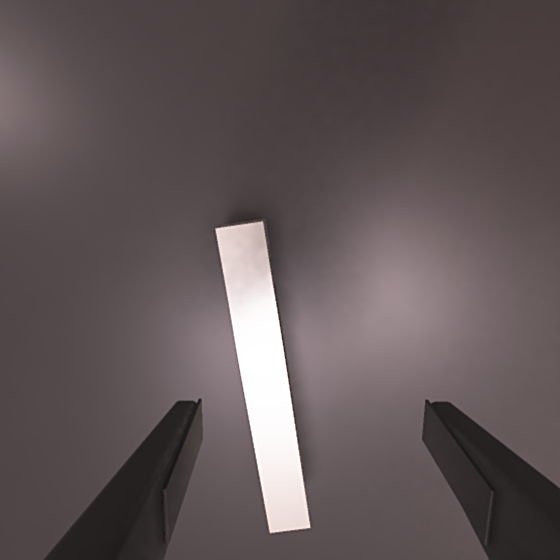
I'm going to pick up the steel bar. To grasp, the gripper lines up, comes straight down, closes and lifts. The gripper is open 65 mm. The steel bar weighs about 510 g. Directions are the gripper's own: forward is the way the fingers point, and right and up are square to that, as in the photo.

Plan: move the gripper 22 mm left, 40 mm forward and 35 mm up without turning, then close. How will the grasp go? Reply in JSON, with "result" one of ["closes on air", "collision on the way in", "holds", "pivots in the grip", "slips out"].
{"result": "closes on air"}

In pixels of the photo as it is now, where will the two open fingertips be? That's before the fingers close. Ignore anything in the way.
(161, 277) and (333, 278)

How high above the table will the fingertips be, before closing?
30 mm
